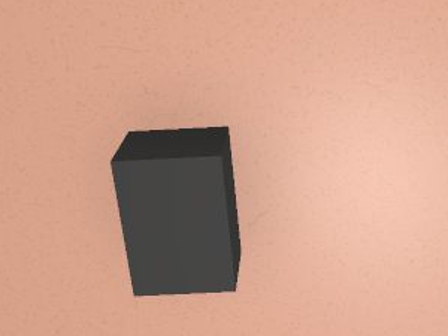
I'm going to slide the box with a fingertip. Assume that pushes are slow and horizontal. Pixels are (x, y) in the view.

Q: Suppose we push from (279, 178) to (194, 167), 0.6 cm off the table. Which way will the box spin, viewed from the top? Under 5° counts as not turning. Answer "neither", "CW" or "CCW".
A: CCW

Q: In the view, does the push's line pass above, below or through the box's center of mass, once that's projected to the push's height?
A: Above it

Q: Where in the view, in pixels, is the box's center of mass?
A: (181, 210)

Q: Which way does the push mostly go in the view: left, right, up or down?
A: left
